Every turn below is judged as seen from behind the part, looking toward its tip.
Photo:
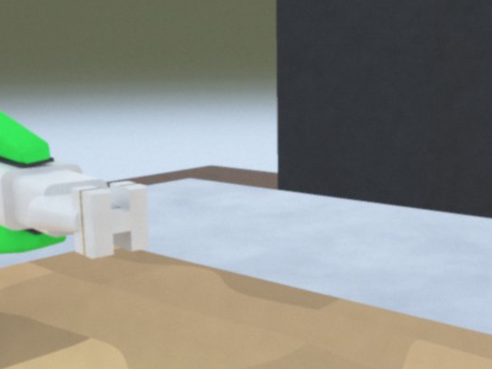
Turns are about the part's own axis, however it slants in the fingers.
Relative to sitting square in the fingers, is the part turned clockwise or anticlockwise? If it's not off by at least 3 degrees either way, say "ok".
anticlockwise
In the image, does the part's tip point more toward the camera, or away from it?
toward
